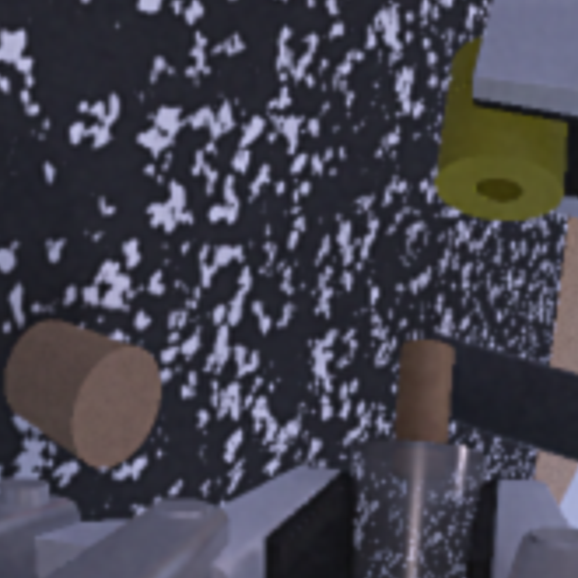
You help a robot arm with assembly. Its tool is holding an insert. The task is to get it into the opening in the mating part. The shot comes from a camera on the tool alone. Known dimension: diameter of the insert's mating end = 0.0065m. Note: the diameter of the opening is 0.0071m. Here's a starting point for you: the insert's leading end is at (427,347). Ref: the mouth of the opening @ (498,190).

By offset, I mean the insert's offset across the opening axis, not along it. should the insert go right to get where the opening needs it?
yes
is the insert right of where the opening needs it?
no
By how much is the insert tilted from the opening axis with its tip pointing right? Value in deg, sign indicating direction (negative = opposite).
-2.3
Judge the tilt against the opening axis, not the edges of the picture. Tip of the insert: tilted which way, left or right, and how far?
2.3° to the left
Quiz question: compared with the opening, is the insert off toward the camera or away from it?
Toward it
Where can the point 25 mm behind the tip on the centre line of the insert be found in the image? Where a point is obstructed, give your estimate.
(412,550)
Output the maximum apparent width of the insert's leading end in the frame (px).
52 px
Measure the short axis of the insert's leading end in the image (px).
15 px
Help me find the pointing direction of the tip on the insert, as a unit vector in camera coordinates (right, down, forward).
[0.05, -0.94, 0.34]
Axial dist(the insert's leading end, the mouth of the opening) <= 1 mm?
No
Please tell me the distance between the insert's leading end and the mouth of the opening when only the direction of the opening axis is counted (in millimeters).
31.5 mm
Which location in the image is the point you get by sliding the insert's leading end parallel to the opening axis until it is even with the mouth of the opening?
(454,134)
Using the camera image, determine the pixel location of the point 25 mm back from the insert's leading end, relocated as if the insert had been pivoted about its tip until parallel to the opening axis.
(404,549)
